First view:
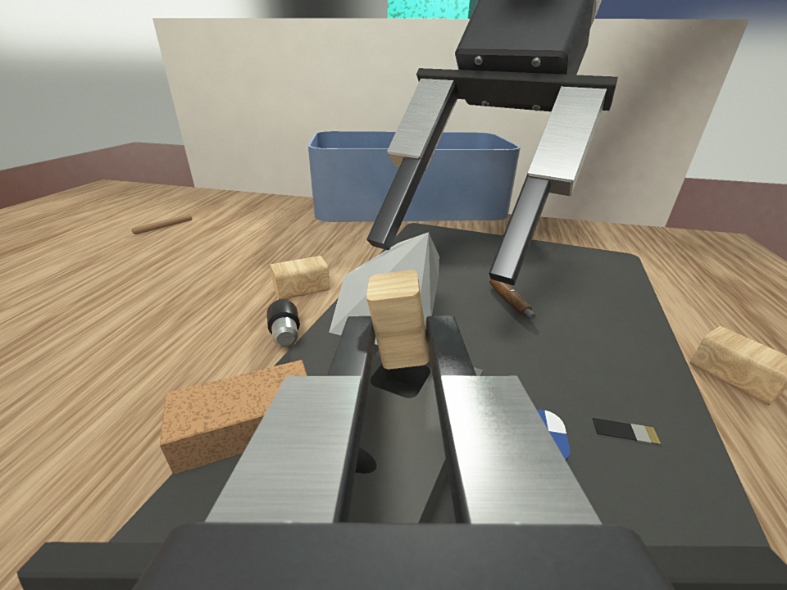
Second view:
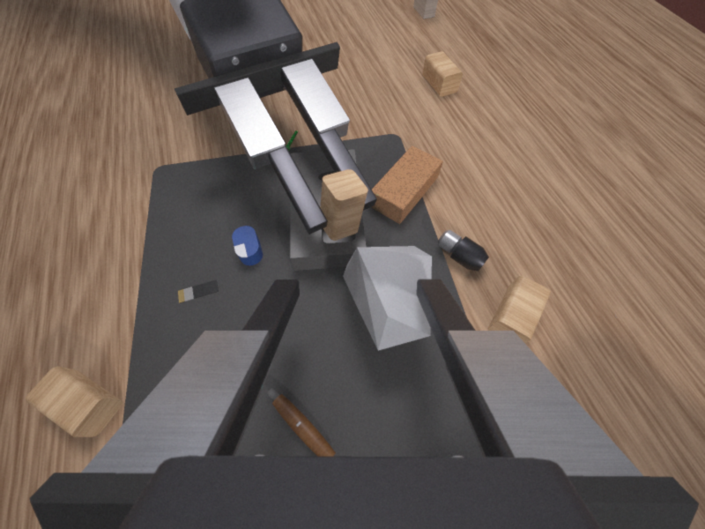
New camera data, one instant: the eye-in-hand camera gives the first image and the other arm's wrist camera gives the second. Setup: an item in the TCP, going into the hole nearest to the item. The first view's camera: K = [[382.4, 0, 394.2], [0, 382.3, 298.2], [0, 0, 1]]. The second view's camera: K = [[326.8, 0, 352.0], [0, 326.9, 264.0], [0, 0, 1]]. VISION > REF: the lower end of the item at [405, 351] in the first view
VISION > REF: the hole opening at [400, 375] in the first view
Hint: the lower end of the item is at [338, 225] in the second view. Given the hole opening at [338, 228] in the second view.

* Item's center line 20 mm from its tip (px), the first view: [399, 317]
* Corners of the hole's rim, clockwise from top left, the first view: [389, 353], [433, 368], [413, 401], [366, 383]
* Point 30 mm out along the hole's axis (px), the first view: [402, 324]
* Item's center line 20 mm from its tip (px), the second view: [341, 205]
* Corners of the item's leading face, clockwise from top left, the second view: [317, 219], [344, 209], [359, 231], [331, 242]
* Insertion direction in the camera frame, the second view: [0.00, 0.46, 0.89]
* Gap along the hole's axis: 10.7 mm
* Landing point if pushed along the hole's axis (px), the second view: [339, 234]
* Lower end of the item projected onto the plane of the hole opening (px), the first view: [404, 368]
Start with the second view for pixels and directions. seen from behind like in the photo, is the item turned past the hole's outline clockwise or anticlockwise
anticlockwise
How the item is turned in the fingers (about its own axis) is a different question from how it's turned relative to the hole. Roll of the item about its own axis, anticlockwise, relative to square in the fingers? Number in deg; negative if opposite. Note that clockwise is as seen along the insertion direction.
0
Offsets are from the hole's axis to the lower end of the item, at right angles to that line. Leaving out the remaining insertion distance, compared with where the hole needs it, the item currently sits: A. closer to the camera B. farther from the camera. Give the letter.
A
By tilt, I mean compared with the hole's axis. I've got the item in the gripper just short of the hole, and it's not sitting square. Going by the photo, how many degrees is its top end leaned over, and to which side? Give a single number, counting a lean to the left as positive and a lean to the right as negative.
-9°
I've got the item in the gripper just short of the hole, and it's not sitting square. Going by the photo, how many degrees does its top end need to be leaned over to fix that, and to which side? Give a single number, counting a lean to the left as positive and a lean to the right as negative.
9°
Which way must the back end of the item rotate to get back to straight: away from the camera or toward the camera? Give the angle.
Toward the camera, 5°
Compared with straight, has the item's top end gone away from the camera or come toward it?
Away
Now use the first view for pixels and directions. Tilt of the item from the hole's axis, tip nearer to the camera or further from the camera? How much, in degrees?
1 degree further
